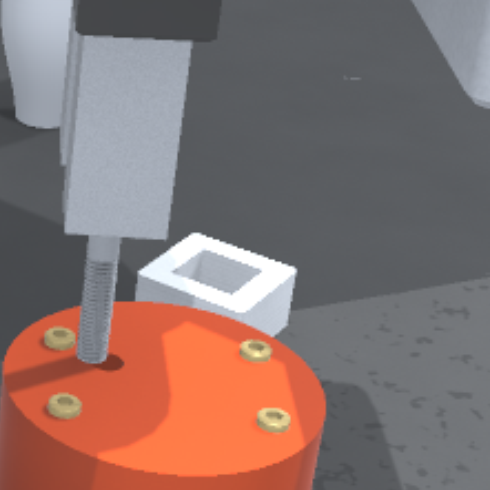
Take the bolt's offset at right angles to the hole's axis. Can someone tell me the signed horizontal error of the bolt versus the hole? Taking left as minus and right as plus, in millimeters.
-3.0 mm

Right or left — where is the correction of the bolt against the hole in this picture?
Right
